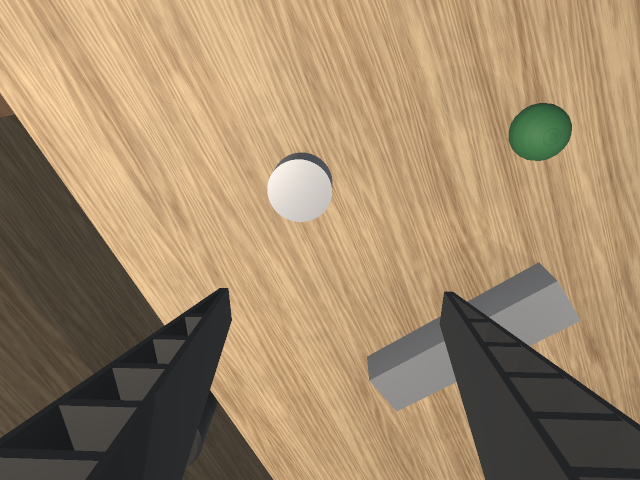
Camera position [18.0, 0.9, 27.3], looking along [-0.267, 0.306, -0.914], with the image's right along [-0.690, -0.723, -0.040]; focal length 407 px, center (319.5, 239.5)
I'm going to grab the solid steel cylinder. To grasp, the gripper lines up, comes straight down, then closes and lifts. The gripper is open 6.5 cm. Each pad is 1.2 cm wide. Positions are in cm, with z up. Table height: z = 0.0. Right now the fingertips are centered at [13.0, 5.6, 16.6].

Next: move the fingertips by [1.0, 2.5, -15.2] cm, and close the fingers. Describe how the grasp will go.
It's held firmly, and lifts cleanly.

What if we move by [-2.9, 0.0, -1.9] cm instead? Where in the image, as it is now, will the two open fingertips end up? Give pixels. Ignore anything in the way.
[301, 324] and [477, 328]

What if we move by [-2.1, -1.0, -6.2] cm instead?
[312, 245] and [456, 247]
